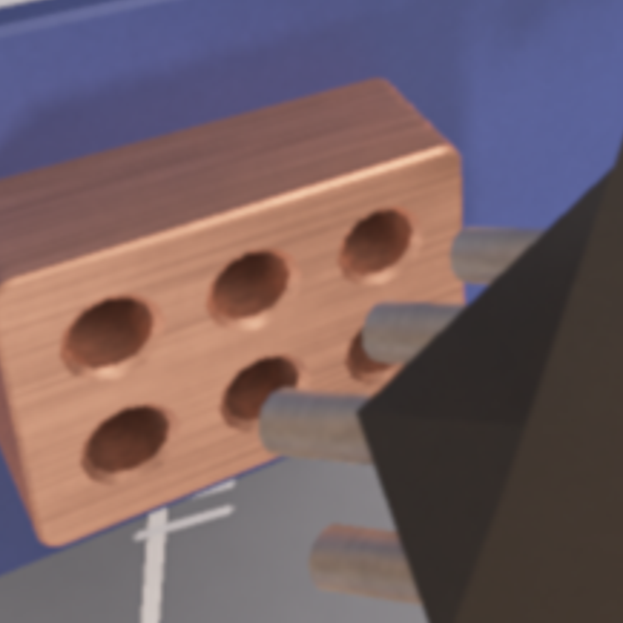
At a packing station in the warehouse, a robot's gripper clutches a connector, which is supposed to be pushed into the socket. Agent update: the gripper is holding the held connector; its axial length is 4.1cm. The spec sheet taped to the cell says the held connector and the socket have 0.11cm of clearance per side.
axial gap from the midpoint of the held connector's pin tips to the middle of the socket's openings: 20.3 mm
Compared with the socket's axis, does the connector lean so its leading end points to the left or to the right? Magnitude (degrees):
left, 34 degrees
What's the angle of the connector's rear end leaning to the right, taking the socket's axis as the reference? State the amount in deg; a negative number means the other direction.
+34
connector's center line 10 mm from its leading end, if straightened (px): (462, 472)
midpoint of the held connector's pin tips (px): (403, 395)
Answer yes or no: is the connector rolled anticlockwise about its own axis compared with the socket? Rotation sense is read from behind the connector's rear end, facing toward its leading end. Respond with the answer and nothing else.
yes
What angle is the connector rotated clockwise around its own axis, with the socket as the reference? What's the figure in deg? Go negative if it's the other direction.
-3
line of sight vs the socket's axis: 42 degrees
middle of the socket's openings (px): (260, 342)
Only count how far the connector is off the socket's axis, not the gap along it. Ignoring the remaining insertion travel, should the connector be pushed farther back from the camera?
Yes.
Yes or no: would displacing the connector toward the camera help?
No
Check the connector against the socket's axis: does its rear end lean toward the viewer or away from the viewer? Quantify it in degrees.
toward, 8 degrees
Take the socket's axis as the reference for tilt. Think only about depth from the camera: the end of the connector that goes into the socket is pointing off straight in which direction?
Away from the camera
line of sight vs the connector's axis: 51 degrees
